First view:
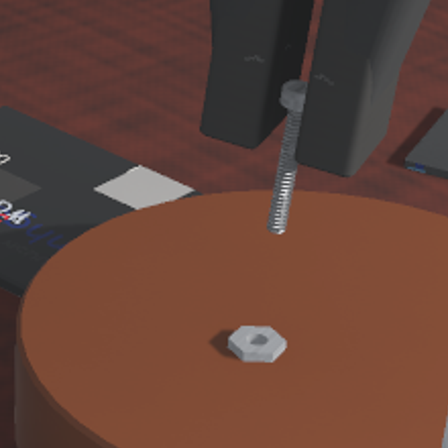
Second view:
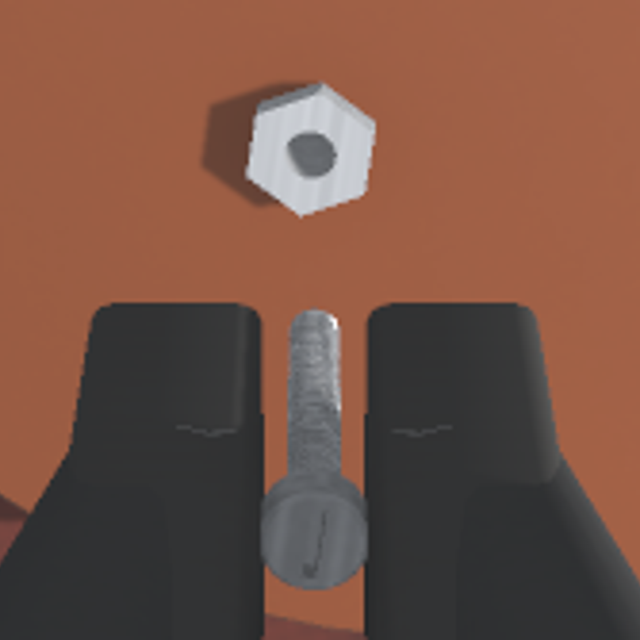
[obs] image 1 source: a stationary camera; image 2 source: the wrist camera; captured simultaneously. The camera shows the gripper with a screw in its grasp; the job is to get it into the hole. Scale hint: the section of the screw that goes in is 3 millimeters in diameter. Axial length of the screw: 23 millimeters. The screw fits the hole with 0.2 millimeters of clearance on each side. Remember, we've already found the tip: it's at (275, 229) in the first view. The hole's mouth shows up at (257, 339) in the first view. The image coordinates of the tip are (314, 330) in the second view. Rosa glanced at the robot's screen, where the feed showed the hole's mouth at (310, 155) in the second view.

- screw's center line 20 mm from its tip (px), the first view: (298, 107)
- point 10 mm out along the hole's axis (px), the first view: (262, 284)
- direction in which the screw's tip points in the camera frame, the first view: [-0.16, 0.82, 0.55]
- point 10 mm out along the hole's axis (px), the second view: (299, 227)
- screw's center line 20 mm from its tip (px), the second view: (314, 511)
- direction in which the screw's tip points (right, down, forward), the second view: [0.00, -0.26, 0.97]
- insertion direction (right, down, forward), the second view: [0.07, -0.30, 0.95]
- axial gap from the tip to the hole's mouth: 20.5 mm
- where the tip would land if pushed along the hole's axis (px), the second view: (334, 171)
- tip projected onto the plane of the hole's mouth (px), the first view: (264, 345)

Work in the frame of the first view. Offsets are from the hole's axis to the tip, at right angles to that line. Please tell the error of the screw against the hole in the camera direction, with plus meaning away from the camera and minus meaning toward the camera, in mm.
-1.5 mm

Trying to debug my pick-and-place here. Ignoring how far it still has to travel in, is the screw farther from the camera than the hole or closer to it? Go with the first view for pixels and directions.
Closer

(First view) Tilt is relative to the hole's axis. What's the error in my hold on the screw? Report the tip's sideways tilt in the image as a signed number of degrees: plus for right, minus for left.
-4°

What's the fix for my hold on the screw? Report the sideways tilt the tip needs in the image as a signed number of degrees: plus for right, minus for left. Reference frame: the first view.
4°

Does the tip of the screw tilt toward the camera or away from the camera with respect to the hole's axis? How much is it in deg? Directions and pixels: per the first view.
toward, 2°

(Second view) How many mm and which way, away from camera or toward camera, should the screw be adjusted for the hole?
0.9 mm toward the camera.
